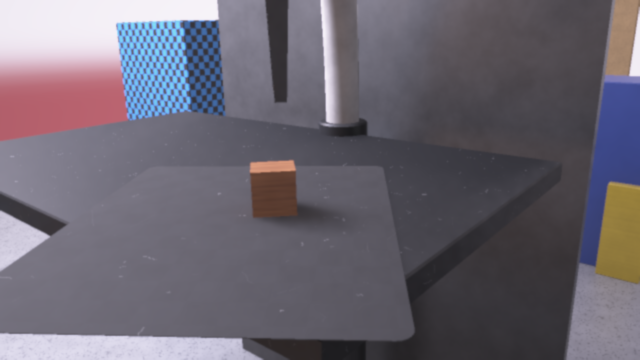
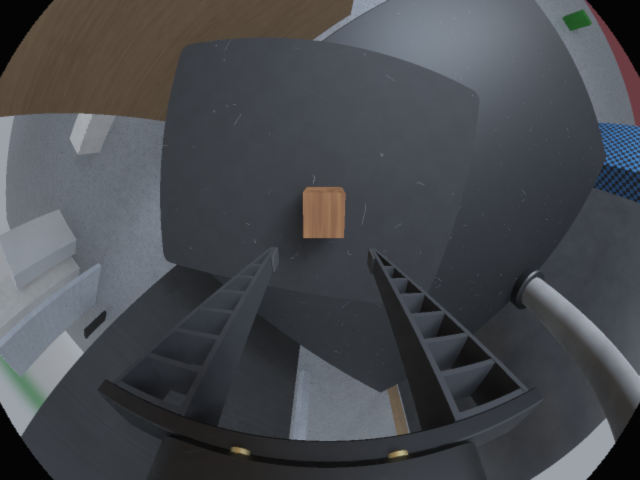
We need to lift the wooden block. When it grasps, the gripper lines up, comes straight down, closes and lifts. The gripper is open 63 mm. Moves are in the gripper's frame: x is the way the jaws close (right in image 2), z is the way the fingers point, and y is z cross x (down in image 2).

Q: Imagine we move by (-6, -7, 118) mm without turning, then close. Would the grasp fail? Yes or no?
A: No

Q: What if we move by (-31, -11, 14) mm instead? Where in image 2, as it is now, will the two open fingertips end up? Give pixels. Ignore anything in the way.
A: (241, 234) and (323, 235)

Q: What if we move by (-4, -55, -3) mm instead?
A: (268, 175) and (368, 176)

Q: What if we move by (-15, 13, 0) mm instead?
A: (260, 270) and (346, 272)

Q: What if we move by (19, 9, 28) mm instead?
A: (308, 251) and (383, 252)

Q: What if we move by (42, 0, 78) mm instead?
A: (333, 224) and (392, 226)

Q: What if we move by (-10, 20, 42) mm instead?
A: (277, 256) and (346, 257)

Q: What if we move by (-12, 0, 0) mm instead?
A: (262, 254) and (351, 256)

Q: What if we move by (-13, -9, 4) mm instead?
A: (260, 240) and (349, 242)
